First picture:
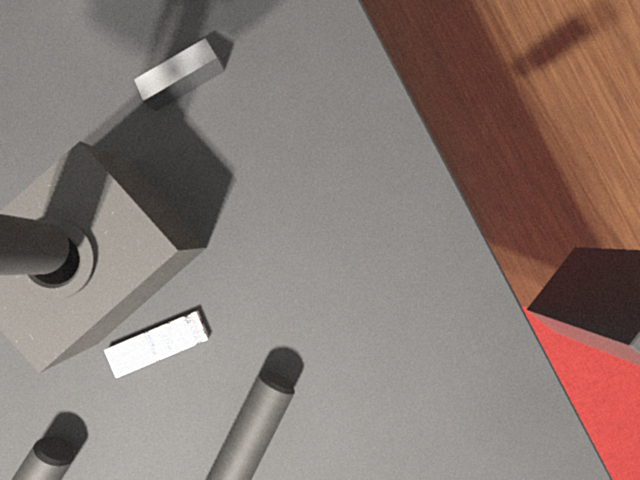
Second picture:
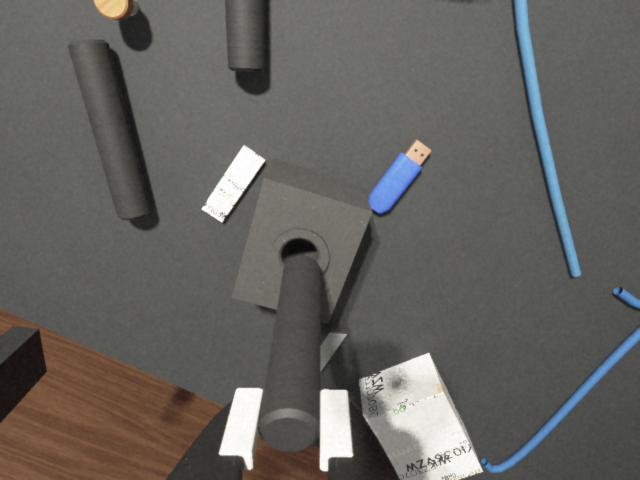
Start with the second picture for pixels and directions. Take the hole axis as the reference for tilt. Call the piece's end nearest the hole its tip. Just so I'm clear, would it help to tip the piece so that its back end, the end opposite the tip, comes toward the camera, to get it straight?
Yes
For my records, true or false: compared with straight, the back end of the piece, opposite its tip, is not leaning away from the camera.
False
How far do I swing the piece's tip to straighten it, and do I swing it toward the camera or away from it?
4.1°, away from the camera
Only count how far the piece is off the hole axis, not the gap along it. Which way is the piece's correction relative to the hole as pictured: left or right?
Left
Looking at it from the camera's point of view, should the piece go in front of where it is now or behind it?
front
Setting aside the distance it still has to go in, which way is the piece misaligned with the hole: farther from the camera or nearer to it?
Farther
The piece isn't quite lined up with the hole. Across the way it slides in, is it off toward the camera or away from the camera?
away
